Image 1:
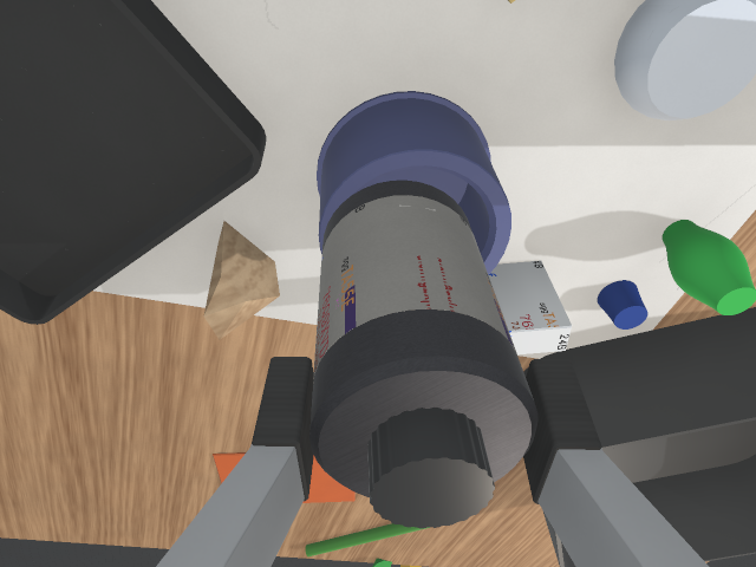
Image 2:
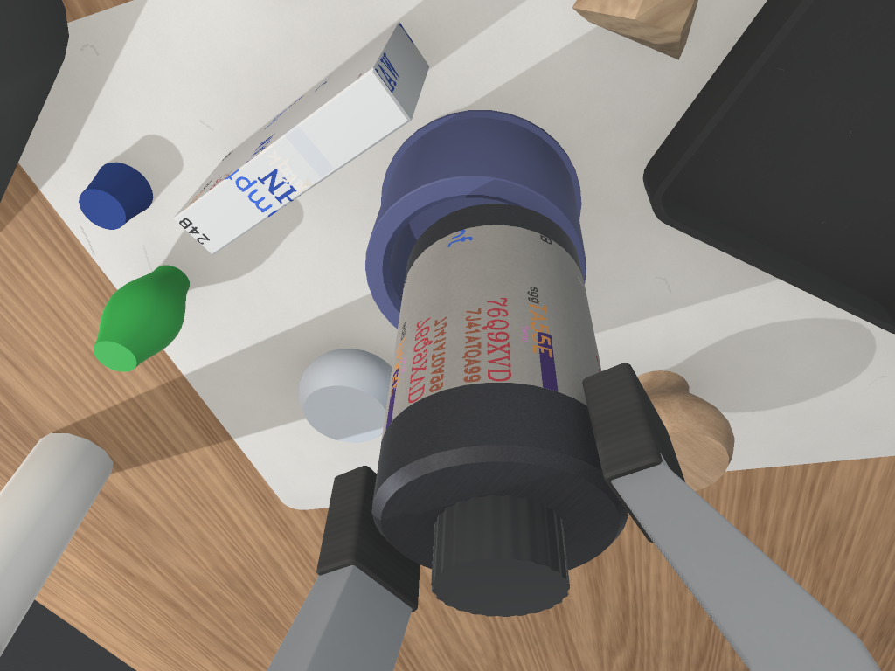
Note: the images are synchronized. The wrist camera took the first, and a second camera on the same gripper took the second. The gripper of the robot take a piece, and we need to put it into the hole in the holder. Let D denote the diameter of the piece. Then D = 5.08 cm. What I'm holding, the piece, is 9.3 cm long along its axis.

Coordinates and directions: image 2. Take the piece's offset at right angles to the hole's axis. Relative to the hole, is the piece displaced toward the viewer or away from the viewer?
Toward the viewer
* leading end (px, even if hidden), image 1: [397, 245]
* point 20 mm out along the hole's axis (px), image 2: [470, 320]
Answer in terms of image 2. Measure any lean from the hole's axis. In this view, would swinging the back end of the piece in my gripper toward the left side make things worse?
No
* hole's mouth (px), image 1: [415, 238]
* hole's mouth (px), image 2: [474, 278]
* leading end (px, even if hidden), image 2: [492, 274]
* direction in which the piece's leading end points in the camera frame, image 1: [-0.05, -0.60, 0.80]
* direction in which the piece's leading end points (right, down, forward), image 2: [0.04, -0.69, 0.72]
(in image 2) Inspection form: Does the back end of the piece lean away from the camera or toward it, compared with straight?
The back end leans 3° away from the camera.
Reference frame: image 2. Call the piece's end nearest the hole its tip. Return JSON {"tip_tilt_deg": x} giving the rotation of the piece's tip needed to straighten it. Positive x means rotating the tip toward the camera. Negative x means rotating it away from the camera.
{"tip_tilt_deg": -3}
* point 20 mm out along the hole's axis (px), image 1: [422, 275]
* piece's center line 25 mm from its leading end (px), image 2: [493, 332]
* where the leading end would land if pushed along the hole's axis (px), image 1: [396, 240]
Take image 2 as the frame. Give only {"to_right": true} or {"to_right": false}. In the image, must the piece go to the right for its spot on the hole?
{"to_right": false}
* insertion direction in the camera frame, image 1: [-0.06, -0.65, 0.76]
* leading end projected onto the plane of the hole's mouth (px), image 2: [492, 269]
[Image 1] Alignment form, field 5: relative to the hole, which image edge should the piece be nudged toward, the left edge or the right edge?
Right edge
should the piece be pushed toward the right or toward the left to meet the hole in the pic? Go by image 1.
toward the right
